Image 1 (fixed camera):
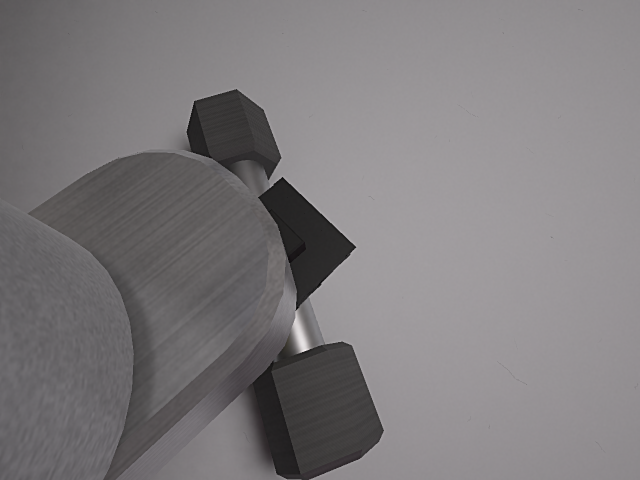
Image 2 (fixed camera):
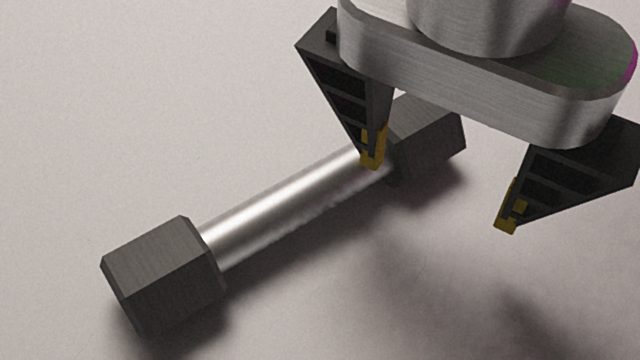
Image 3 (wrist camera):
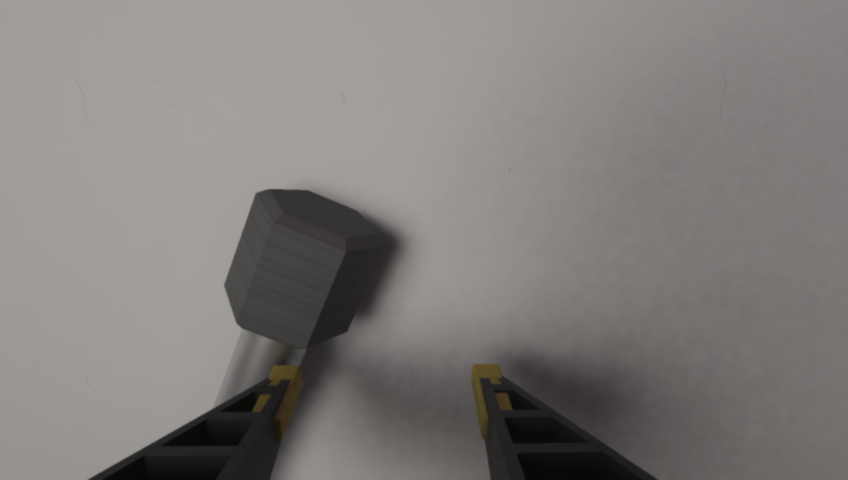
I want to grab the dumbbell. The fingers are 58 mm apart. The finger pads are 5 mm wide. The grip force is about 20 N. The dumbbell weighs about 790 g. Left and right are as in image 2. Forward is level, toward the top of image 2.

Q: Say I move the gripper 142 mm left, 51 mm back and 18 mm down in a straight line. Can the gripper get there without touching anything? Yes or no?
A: No
